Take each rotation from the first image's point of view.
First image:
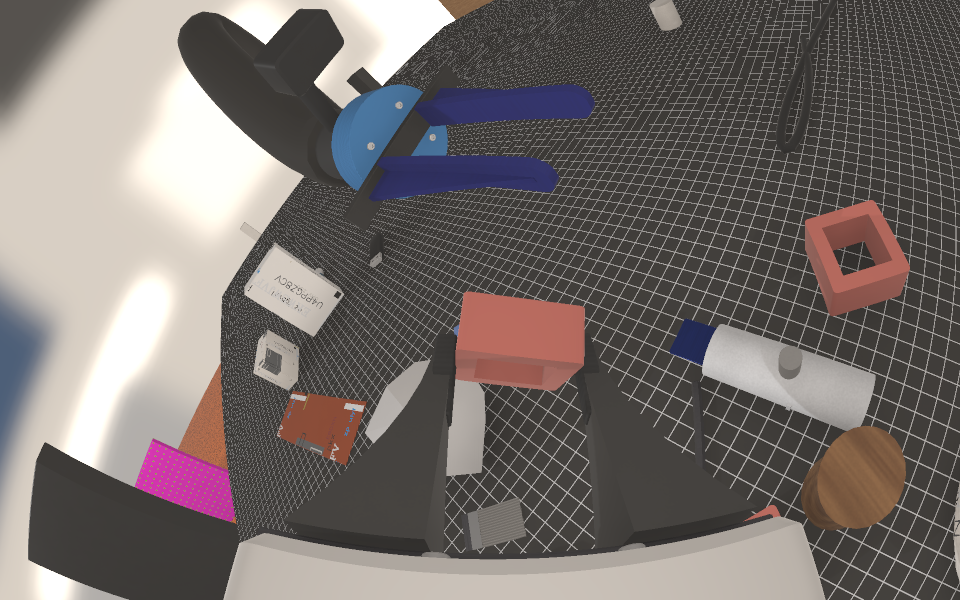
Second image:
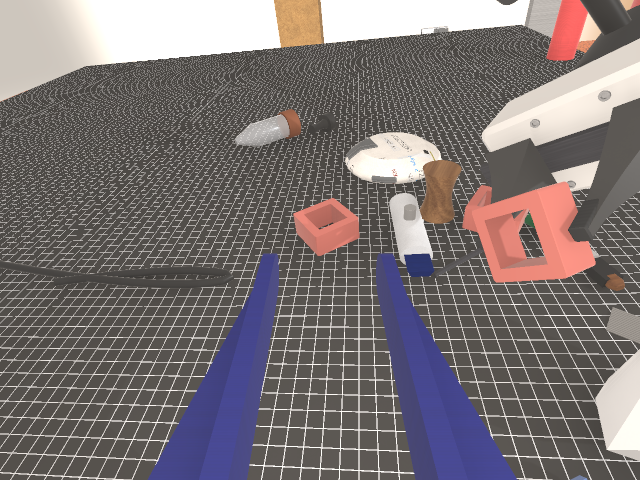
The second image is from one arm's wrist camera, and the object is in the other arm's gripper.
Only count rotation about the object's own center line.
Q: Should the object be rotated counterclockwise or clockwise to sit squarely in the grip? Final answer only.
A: Counterclockwise
